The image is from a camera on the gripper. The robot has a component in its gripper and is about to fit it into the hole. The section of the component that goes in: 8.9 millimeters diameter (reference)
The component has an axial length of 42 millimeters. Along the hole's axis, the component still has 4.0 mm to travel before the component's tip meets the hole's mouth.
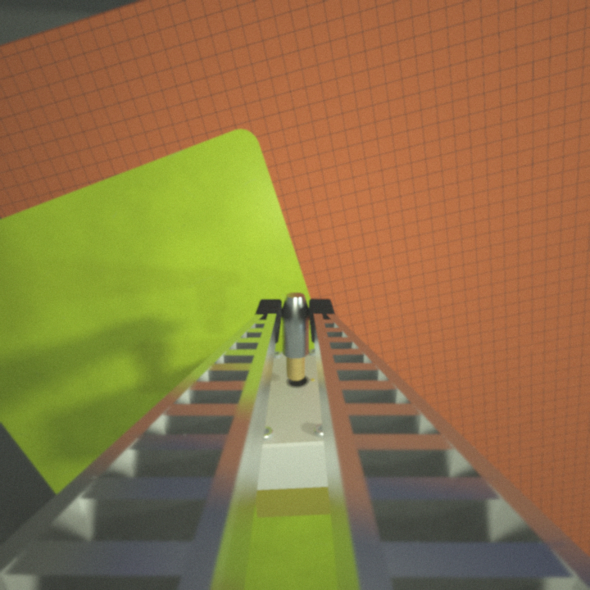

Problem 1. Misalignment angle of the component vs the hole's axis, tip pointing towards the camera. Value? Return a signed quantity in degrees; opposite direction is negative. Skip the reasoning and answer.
0

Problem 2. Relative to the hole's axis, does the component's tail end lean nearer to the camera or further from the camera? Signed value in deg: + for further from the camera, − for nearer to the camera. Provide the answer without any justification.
0

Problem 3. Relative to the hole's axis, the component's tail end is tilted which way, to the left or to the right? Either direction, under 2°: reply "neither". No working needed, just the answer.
right

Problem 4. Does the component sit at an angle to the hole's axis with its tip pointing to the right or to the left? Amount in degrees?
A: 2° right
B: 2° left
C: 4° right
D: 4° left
D

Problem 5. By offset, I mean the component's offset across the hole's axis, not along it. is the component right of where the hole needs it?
no

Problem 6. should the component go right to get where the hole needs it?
yes
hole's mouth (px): [297, 381]
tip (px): [295, 377]
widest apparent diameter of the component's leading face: 13 px
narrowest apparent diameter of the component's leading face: 7 px
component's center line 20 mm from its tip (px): [295, 340]
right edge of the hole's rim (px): [307, 380]
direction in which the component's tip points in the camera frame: [0.00, 0.95, 0.31]
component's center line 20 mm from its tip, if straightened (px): [292, 340]
